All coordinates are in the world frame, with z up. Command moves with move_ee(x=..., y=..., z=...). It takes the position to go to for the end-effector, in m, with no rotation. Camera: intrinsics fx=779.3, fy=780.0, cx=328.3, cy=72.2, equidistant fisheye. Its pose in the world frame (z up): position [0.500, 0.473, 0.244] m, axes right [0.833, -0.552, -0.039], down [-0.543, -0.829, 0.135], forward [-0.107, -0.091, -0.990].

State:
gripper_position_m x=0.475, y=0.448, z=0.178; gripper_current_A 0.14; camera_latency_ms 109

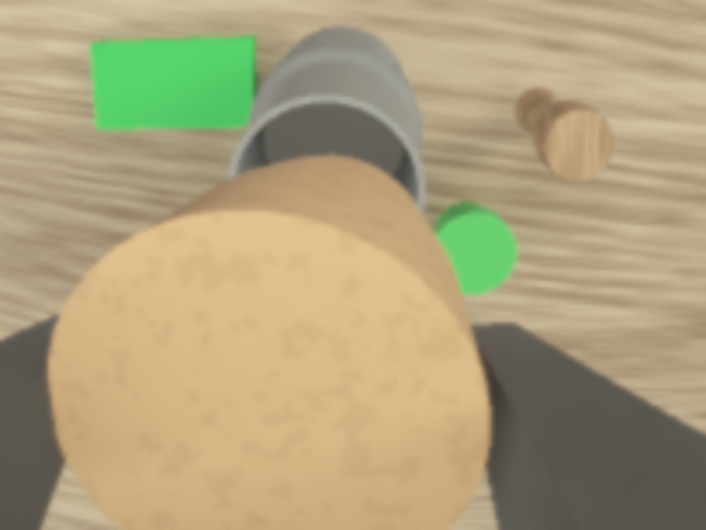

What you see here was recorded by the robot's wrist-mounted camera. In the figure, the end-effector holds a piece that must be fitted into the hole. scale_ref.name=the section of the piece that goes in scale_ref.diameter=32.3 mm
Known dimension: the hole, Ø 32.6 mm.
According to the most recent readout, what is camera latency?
109 ms
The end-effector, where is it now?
x=0.475, y=0.448, z=0.178
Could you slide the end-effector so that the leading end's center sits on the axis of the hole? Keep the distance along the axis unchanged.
move_ee(x=0.472, y=0.446, z=0.178)
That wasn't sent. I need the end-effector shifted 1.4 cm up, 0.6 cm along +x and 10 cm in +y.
move_ee(x=0.481, y=0.548, z=0.192)
